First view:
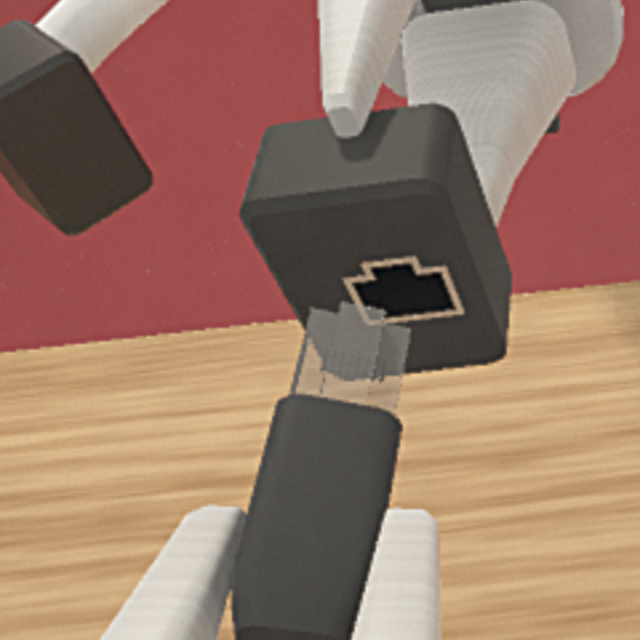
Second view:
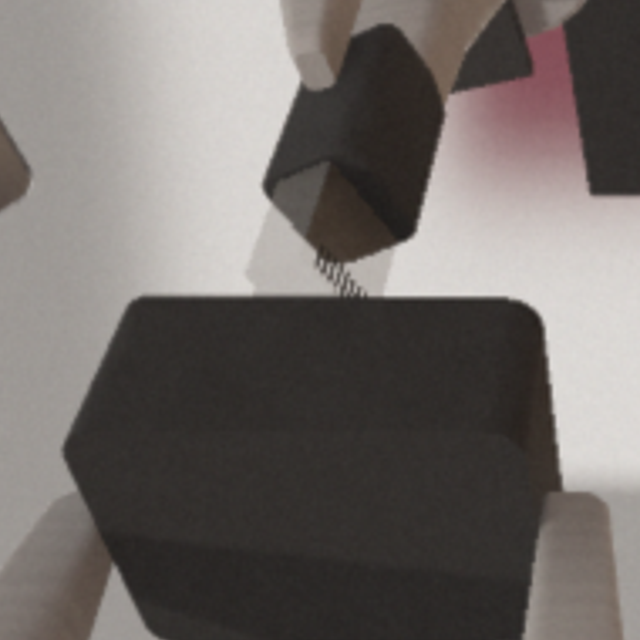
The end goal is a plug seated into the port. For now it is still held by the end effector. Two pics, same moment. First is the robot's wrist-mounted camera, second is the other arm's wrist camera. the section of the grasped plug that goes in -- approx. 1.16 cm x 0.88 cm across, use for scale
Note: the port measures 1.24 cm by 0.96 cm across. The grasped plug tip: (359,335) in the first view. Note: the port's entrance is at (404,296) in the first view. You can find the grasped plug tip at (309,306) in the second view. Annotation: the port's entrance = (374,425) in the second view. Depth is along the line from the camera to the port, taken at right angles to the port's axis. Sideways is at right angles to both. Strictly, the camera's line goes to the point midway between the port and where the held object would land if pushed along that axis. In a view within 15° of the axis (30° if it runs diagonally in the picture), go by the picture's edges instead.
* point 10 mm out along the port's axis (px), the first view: (396,349)
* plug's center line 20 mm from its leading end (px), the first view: (330,467)
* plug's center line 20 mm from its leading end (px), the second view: (348,181)
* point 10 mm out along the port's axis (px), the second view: (392,351)
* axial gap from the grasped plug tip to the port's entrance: 15.5 mm
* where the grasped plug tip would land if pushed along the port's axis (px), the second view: (274,418)
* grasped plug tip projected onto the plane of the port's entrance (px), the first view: (375,248)
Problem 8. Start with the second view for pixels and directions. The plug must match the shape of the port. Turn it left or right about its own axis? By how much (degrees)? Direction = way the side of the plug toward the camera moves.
26° right
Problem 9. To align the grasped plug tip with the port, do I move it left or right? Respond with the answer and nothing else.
right
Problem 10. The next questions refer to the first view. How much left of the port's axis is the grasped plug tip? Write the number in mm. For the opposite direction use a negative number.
4.7
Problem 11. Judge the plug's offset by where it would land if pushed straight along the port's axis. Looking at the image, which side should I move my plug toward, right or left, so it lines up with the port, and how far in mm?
Right, 4.7 mm
